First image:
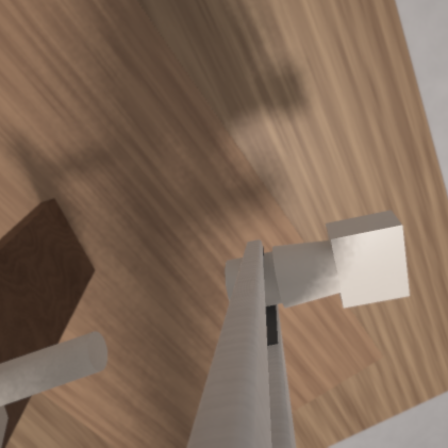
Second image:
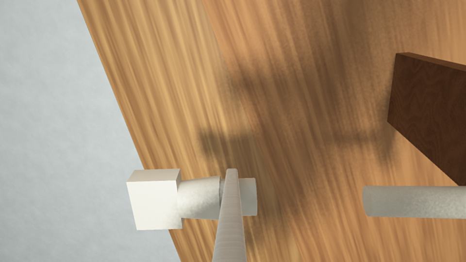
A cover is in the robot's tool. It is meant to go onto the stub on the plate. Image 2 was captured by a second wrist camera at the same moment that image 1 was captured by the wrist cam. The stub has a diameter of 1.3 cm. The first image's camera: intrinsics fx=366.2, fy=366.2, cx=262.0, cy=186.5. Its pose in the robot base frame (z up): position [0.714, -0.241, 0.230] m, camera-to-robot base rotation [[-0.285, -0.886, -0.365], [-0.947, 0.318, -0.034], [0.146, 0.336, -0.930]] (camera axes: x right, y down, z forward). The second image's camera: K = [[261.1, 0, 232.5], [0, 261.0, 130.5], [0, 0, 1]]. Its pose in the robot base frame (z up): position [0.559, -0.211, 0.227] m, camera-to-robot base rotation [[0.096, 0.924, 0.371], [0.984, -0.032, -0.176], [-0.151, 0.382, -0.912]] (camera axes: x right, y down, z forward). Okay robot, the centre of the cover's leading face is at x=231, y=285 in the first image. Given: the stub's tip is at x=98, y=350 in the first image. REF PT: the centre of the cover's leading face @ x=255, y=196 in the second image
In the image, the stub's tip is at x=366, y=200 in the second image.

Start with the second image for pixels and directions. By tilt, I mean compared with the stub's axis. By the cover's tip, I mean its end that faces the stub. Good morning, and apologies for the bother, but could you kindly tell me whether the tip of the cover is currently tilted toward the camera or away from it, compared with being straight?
Away
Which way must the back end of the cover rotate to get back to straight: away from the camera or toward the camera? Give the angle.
Away from the camera, 9°
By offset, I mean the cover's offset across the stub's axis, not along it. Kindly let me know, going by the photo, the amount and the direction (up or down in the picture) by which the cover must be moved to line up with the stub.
Down, 1.3 mm
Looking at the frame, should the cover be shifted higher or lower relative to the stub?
Lower
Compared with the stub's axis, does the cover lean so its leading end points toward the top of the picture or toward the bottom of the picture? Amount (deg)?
2° up
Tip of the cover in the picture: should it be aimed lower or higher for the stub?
lower
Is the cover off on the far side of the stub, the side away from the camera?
Yes
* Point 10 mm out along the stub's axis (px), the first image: x=126, y=341
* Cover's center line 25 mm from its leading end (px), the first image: x=300, y=272
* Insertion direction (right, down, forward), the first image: [-0.95, 0.32, -0.03]
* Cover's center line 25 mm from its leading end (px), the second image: x=205, y=197
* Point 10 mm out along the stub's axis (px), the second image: x=342, y=200
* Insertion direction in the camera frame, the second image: [0.98, -0.03, -0.18]
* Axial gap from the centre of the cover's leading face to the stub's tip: 49.1 mm
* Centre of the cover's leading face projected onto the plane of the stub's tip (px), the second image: x=361, y=197
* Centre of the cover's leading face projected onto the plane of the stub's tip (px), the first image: x=99, y=331
